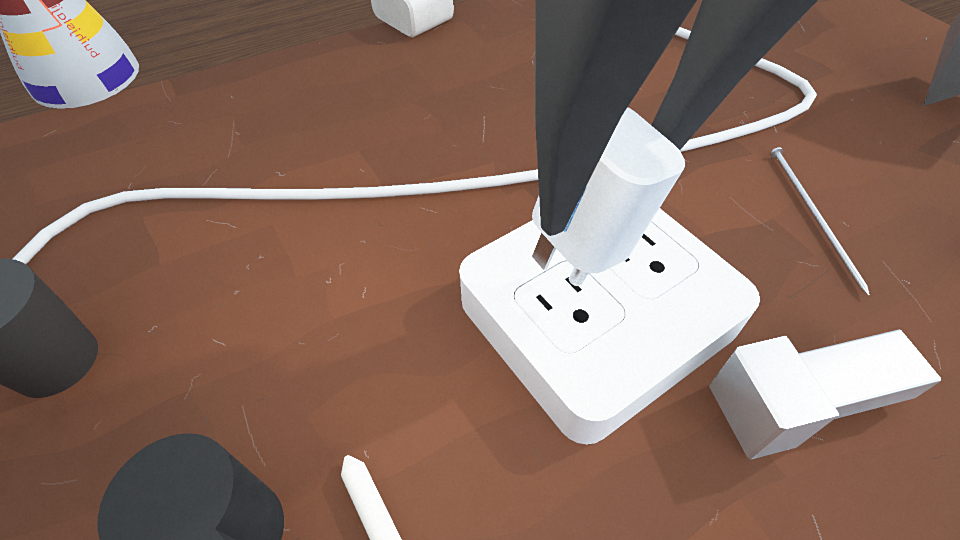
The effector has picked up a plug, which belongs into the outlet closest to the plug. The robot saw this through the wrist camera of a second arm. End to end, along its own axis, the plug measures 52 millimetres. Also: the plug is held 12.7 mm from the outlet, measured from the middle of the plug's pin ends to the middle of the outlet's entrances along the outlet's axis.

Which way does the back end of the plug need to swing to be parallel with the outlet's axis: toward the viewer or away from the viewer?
Toward
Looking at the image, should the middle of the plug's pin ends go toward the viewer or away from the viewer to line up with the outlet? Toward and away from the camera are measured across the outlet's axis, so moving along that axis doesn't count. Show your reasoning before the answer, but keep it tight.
Tip at [563, 267], outlet at [568, 303]
Gap along the axis ≈ 12.7 mm
Pushed straight in, it lands at [559, 290]
Its miss has a component of 11.1 px away from the viewer
Scale that way ≈ 2.44 px/mm
Offset = 11.1 / 2.44 = 4.5 mm
Answer: Toward
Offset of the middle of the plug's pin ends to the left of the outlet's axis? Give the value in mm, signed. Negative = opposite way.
+3.8
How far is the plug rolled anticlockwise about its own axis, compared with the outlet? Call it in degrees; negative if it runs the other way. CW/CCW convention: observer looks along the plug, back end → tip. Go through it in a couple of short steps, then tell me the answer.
Across its tip, its midline runs from [547, 250] to [580, 286]
Matched to the outlet, that would run from [547, 250] to [580, 286]
So it's rolled about 0°
Answer: 0
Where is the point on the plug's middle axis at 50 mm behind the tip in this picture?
[624, 143]
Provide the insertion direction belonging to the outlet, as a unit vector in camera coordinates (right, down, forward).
[0.01, 0.60, 0.80]
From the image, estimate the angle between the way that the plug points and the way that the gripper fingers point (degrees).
0°
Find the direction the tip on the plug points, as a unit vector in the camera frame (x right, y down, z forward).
[-0.18, 0.62, 0.77]
